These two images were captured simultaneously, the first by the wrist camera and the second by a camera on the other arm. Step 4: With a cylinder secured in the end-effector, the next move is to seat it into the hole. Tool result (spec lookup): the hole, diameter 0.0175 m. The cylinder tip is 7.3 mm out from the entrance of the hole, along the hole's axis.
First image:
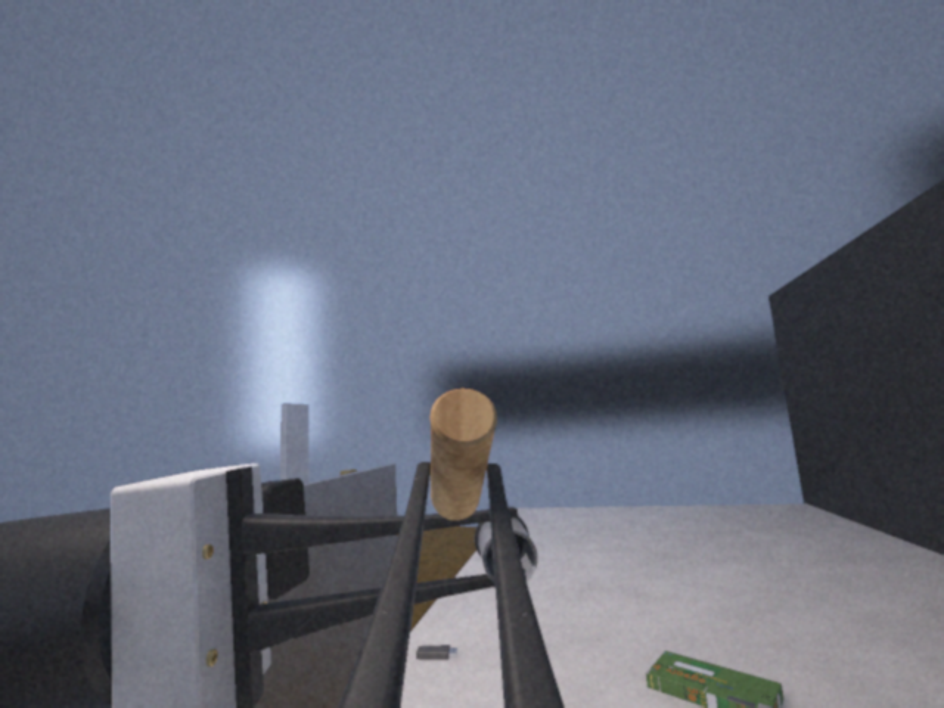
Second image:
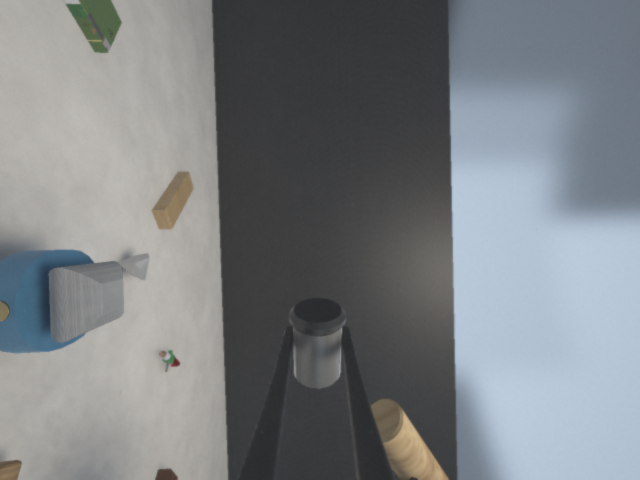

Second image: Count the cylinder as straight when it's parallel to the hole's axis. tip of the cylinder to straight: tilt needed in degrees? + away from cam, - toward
+10°

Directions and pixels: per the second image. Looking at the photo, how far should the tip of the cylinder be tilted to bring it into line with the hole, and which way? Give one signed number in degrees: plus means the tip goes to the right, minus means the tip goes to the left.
29°

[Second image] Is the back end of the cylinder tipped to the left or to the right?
right

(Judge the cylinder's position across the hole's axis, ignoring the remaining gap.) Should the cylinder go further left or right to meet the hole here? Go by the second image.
left

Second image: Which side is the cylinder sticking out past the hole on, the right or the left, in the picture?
right

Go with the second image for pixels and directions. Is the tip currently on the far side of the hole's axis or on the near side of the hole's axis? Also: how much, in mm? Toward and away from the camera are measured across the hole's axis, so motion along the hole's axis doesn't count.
Near side, 13.6 mm

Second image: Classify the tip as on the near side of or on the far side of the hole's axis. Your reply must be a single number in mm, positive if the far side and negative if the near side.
-13.6
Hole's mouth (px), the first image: (510, 558)
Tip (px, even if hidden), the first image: (455, 496)
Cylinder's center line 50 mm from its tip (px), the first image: (463, 423)
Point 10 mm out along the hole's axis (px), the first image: (514, 567)
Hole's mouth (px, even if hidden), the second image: (317, 371)
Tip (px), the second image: (381, 418)
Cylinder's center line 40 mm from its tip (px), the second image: (420, 472)
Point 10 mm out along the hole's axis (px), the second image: (317, 389)
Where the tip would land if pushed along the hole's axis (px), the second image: (382, 403)
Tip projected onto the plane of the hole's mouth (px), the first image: (455, 492)

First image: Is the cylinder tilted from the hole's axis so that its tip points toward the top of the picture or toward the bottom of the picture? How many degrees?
Down, 31 degrees

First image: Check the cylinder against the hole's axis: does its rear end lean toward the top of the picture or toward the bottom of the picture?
Up

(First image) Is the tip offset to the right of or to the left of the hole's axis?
Left

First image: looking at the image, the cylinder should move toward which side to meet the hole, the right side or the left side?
the right side
